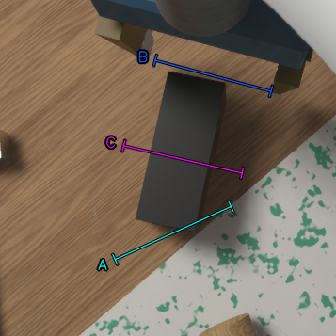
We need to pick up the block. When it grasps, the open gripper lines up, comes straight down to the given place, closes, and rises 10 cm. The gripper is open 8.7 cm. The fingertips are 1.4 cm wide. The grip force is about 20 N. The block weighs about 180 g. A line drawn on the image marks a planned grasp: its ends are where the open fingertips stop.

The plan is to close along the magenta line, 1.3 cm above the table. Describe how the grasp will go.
It's held firmly, and lifts cleanly.
